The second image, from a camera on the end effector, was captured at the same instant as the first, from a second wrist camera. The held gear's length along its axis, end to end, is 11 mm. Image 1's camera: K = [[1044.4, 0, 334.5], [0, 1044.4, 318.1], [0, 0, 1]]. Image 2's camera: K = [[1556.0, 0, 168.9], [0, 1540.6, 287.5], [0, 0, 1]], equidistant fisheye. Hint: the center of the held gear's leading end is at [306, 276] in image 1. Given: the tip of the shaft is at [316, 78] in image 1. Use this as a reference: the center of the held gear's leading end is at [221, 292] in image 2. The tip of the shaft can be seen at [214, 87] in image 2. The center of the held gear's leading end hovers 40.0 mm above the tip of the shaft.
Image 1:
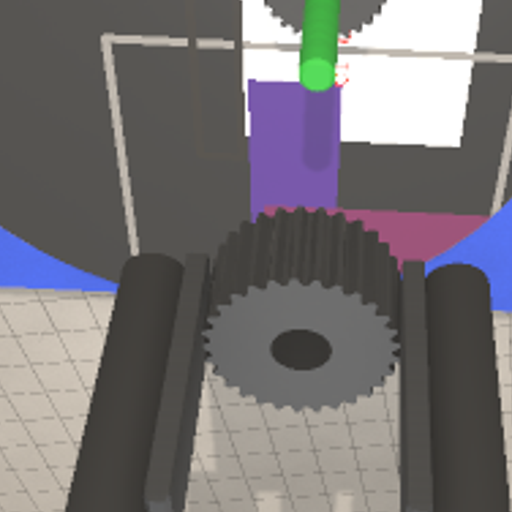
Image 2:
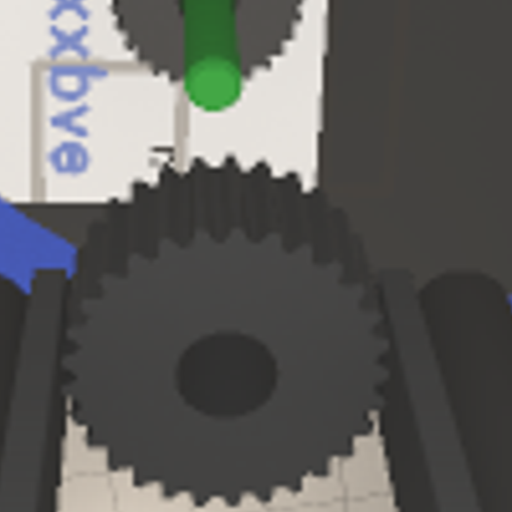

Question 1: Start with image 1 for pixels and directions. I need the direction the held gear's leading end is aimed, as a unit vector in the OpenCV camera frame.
[0.03, -0.73, 0.69]
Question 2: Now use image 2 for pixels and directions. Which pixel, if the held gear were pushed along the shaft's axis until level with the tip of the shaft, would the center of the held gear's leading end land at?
[208, 88]
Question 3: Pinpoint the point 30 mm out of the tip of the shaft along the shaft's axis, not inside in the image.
[224, 228]
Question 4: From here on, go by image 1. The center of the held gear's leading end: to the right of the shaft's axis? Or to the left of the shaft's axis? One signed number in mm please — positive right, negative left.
+1
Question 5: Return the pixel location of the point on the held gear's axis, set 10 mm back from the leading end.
[301, 342]
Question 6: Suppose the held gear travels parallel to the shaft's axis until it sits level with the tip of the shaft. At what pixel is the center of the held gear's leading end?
[320, 77]
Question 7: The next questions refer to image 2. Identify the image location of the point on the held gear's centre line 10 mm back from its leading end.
[226, 366]
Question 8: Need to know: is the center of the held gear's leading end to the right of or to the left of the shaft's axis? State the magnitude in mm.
Left, 1 mm
